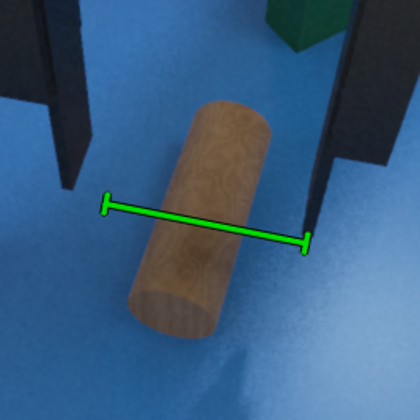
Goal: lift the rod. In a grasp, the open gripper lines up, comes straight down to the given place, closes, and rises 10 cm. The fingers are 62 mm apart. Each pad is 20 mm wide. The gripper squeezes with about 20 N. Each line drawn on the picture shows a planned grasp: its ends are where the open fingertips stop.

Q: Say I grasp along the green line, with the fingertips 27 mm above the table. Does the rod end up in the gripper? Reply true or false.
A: false
